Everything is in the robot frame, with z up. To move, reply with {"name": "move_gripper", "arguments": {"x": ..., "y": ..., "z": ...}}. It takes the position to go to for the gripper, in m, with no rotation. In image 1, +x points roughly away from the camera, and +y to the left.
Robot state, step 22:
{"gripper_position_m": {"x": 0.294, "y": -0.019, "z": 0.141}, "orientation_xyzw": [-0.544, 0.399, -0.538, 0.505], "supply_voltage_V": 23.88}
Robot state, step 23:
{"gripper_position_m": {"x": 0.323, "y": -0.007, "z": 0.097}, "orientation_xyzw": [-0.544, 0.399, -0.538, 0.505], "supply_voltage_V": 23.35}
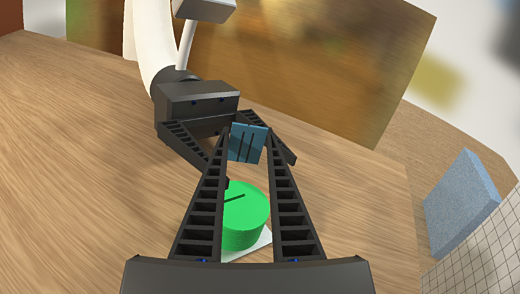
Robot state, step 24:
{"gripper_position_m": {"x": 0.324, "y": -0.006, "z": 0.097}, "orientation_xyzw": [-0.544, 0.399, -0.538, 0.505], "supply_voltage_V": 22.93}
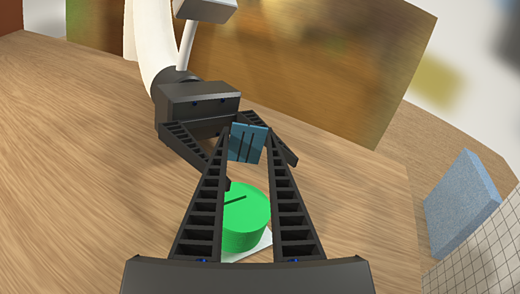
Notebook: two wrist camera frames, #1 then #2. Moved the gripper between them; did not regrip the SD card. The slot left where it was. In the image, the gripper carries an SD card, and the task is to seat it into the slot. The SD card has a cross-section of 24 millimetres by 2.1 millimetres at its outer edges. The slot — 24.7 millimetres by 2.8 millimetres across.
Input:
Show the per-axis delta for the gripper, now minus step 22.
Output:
{"x": 0.030, "y": 0.013, "z": -0.044}
